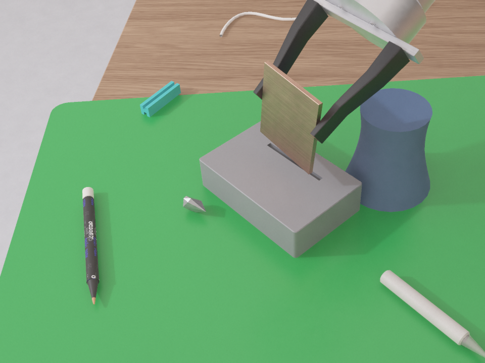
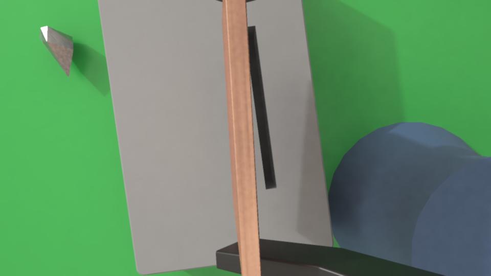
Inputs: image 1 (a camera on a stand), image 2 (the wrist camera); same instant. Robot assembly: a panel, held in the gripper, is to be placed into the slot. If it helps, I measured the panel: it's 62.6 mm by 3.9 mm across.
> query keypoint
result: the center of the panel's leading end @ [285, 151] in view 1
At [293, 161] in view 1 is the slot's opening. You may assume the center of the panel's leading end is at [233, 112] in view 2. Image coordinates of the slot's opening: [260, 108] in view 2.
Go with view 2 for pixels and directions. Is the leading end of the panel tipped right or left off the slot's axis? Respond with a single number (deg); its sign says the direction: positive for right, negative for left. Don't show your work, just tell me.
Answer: -3
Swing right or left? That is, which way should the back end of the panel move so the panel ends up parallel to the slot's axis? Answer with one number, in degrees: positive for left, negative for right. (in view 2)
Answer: 3
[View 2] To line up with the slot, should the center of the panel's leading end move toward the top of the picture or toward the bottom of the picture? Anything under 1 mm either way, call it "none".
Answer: Up
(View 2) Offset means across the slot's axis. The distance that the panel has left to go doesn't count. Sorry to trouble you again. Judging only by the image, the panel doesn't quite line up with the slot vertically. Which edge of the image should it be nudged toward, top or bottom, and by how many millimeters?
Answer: Top, 2 mm
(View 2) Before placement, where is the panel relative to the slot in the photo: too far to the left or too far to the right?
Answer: It's too far to the left.
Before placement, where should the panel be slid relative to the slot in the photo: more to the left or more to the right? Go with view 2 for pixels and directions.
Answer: It should be slid more to the right.
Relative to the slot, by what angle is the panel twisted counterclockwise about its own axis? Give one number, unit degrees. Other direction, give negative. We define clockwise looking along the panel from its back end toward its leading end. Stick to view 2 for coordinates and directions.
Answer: -4
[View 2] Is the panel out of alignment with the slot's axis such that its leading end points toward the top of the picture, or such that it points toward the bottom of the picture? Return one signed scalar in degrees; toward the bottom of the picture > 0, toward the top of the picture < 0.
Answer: -5
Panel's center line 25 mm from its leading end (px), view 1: [287, 128]
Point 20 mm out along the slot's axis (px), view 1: [293, 143]
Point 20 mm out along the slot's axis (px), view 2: [262, 106]
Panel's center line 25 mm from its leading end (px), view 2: [235, 117]
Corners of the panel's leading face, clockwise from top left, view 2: [221, 20], [233, 20], [243, 200], [233, 200]
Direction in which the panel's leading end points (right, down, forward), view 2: [-0.06, -0.11, 0.99]
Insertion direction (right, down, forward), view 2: [0.00, -0.03, 1.00]
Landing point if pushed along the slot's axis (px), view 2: [234, 113]
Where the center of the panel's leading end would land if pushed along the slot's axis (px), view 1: [285, 167]
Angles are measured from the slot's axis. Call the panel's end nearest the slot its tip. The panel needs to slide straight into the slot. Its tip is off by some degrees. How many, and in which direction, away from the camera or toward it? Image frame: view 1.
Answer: 2 degrees, away from the camera.
